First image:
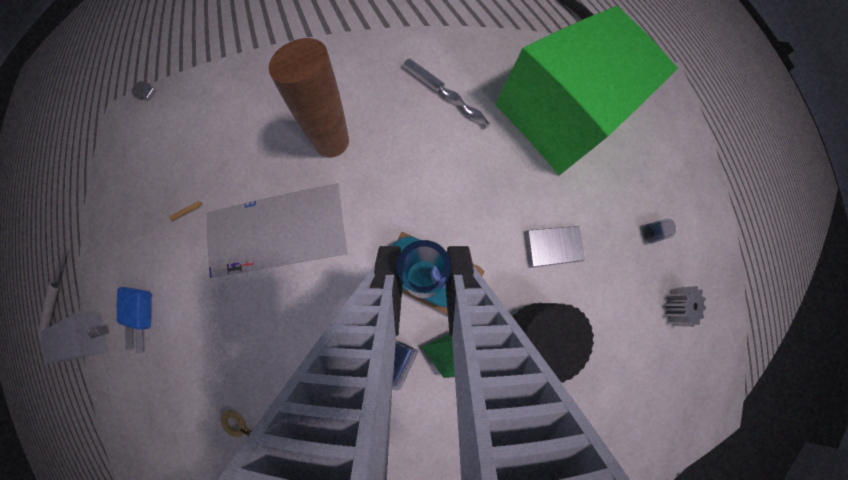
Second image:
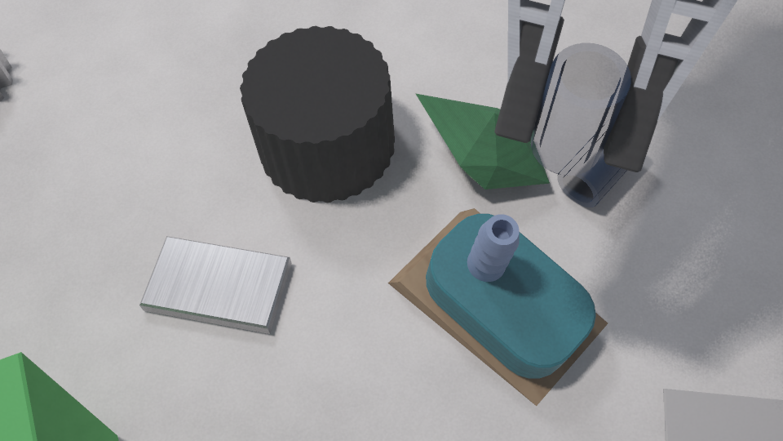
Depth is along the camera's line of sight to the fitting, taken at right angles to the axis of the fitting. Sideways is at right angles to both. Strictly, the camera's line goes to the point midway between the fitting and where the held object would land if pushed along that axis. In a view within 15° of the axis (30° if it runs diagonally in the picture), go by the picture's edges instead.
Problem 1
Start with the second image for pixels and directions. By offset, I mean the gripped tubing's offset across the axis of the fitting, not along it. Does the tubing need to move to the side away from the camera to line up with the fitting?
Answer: No
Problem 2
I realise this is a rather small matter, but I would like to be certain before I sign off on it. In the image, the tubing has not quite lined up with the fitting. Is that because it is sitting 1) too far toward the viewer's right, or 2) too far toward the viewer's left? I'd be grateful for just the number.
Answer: 1
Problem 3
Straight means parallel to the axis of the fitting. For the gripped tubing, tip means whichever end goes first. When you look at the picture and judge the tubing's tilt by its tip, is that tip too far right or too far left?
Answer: The tip is too far right.
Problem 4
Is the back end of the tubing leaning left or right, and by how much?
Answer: Left, 5°
